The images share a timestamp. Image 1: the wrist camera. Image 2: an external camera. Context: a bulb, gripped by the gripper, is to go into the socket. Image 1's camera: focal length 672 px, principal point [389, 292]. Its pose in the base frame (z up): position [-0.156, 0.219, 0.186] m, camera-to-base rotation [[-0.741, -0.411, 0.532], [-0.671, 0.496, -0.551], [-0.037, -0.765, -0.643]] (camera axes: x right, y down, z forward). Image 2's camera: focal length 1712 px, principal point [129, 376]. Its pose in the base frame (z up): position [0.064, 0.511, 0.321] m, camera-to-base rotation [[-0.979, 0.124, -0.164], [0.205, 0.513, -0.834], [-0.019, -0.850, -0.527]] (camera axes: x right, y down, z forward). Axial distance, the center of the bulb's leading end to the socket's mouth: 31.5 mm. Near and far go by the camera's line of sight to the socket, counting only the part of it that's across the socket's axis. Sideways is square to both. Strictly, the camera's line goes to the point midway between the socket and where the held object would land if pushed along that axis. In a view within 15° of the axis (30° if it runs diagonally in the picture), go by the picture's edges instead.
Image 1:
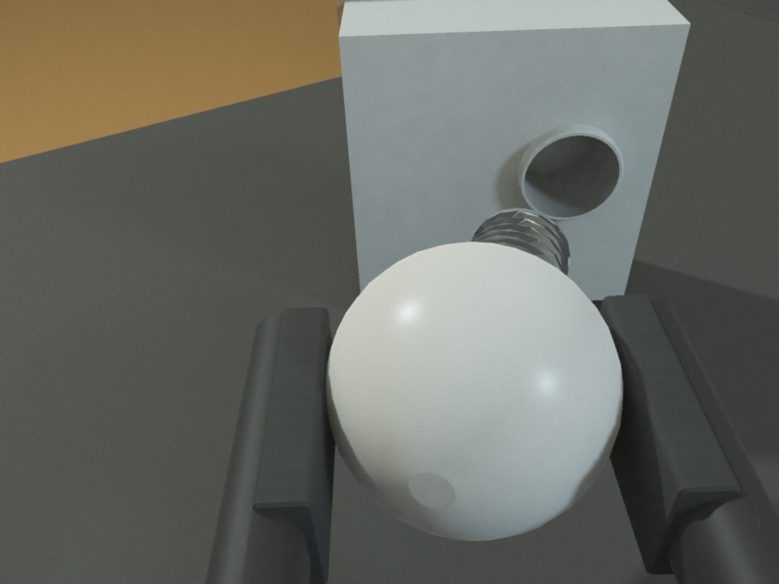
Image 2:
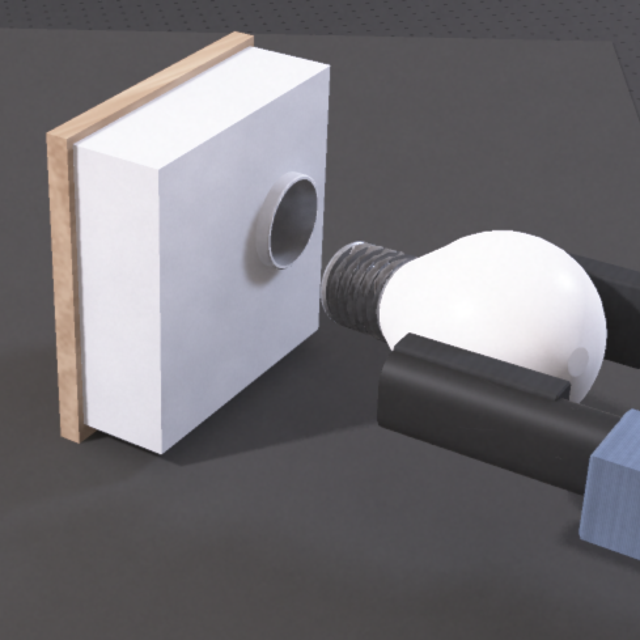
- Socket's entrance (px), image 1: [571, 178]
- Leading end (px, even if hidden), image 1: [520, 251]
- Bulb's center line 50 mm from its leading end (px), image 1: [479, 361]
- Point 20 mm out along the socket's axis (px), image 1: [586, 216]
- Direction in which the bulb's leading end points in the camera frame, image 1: [0.32, -0.49, 0.81]
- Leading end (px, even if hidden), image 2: [351, 282]
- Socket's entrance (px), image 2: [294, 222]
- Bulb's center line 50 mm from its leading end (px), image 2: [476, 326]
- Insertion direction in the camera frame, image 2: [-0.81, -0.30, 0.51]
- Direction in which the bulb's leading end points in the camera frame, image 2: [-0.57, -0.28, 0.77]
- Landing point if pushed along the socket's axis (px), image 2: [260, 254]
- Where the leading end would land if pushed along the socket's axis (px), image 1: [505, 188]
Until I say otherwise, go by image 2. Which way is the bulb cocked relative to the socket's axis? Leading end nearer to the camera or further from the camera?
Further
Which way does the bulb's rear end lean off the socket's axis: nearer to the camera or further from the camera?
Nearer
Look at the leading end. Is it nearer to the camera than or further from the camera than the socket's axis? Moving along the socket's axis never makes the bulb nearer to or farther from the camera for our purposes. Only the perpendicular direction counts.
Nearer
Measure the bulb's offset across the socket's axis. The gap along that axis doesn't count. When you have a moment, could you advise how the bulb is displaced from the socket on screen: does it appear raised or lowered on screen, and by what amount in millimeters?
Lowered, 12.1 mm
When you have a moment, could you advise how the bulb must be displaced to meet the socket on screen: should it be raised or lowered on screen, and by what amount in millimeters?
Raised, 12.1 mm
